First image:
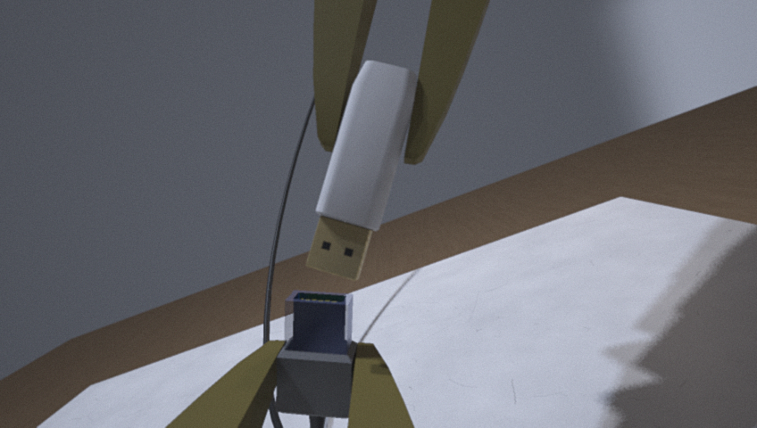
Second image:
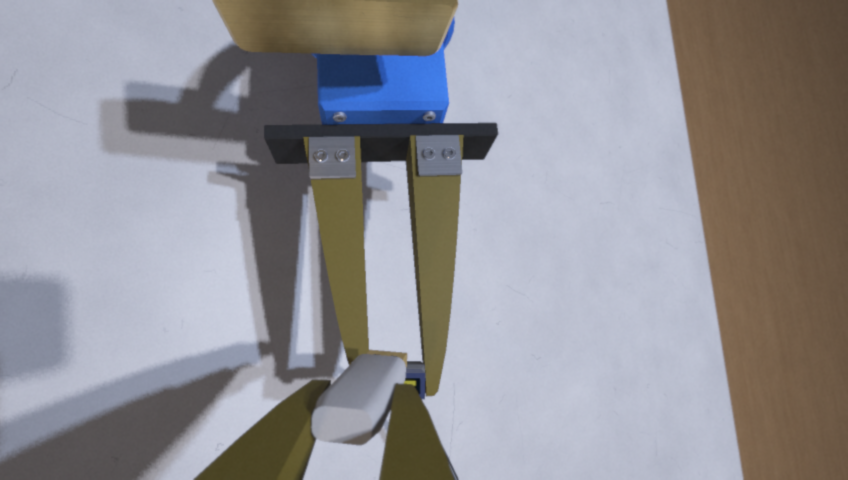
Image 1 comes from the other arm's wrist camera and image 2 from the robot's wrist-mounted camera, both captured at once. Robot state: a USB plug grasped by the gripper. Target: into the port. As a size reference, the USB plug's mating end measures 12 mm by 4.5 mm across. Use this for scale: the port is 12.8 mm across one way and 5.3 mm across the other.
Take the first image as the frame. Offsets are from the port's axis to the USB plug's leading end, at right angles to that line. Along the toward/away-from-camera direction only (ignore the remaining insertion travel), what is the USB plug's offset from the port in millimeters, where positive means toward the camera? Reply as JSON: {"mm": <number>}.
{"mm": 10}
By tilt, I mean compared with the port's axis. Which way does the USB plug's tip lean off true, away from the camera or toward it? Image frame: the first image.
Toward
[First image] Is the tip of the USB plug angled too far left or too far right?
Too far left
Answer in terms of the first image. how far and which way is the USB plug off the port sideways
3 mm right
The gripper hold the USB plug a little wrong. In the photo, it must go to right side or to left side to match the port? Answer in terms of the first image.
Left side
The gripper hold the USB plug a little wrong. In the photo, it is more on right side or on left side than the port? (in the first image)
Right side
